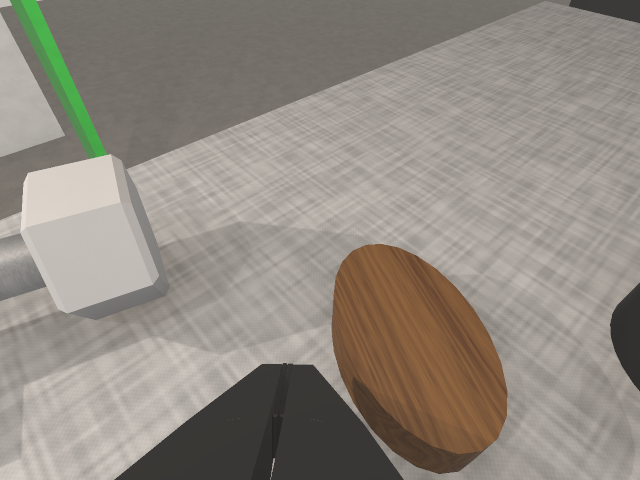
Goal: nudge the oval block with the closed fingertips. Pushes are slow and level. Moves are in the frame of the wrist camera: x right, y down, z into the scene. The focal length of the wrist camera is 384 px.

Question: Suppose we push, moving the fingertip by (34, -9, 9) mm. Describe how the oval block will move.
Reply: It slides along with almost no turn.

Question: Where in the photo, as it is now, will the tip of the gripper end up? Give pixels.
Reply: (379, 346)

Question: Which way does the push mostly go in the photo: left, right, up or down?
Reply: right
